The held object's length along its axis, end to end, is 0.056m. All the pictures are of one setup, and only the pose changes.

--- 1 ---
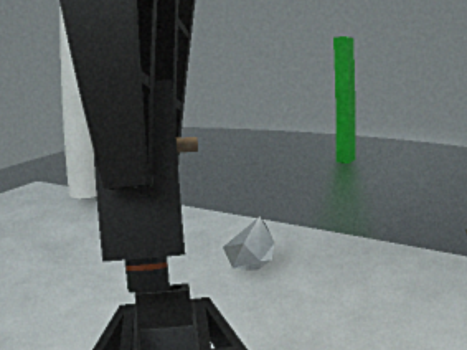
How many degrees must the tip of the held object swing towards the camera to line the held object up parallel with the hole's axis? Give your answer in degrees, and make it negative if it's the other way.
0

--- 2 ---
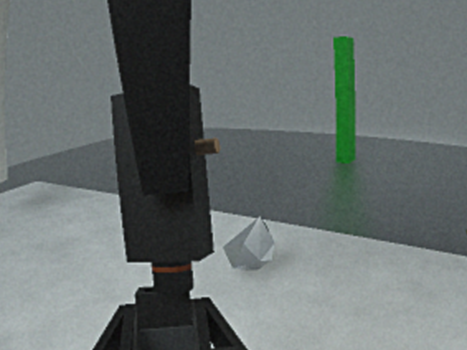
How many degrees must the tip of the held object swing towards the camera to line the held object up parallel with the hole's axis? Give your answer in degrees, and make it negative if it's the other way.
5
